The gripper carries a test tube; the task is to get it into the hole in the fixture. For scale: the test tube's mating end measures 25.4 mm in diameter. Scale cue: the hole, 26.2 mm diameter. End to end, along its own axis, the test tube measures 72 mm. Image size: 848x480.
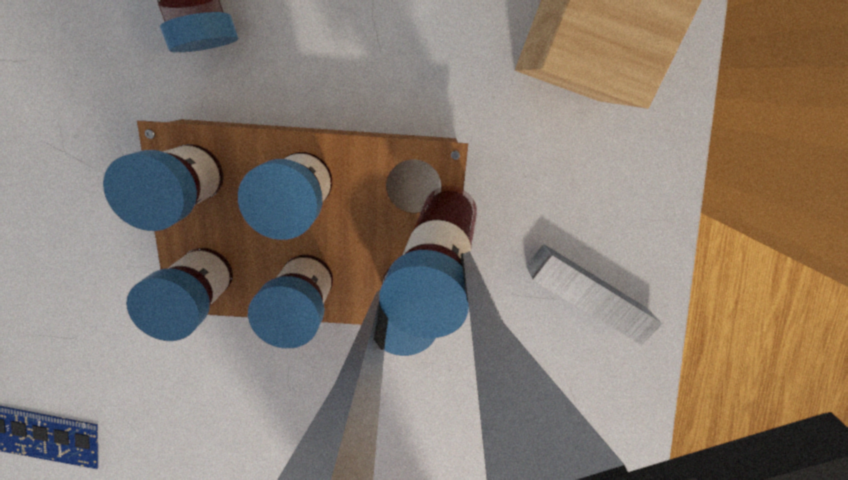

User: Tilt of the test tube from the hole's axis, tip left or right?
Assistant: Right

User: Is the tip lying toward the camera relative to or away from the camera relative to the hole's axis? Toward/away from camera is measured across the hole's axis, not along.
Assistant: Away

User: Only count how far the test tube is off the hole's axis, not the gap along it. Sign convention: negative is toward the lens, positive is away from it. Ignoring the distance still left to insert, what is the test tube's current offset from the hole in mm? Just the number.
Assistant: 11

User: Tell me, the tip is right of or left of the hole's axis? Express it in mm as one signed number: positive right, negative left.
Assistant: +17

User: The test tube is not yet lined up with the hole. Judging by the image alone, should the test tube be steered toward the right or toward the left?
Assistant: Toward the left

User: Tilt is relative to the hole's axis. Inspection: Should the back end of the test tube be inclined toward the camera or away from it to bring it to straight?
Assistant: The back end should be inclined 10° toward the camera.

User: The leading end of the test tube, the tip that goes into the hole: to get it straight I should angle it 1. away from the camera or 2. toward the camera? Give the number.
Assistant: 1

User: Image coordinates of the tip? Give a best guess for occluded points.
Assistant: (450, 209)

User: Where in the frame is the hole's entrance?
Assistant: (413, 187)

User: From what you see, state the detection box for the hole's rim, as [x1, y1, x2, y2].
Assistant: [386, 159, 441, 213]

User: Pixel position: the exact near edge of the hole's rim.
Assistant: (412, 159)

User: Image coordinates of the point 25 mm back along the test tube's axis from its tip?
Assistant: (443, 235)

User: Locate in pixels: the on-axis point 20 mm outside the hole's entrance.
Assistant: (411, 198)

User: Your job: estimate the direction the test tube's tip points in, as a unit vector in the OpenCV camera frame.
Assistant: [0.18, -0.50, 0.85]

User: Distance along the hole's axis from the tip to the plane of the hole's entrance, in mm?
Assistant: Can't tell exactly when looking along the axis: about 0 to 17 mm. A look from the side would help.

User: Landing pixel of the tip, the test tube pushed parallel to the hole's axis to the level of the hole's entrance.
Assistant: (450, 208)

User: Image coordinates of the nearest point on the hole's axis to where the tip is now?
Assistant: (413, 188)

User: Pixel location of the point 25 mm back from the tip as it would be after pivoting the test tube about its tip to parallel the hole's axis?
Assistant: (453, 227)
